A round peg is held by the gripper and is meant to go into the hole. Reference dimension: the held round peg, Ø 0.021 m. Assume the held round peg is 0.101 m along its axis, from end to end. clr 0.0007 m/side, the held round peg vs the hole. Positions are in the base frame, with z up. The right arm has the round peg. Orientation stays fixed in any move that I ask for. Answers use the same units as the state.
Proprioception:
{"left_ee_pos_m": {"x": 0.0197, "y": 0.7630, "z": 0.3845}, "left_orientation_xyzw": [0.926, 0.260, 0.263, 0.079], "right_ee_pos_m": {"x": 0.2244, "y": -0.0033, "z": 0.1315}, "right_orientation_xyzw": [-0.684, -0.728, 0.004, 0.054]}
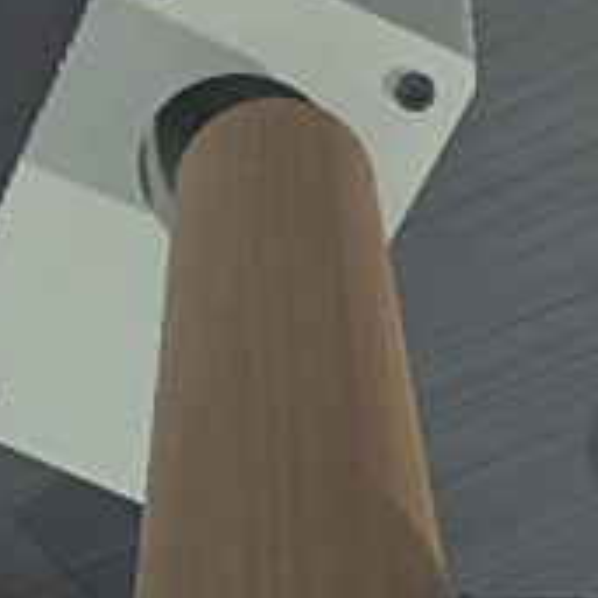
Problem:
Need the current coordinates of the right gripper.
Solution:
{"x": 0.2244, "y": -0.0033, "z": 0.1315}

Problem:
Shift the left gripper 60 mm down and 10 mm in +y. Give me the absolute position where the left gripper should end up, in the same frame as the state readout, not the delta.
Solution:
{"x": 0.0197, "y": 0.7730, "z": 0.3245}
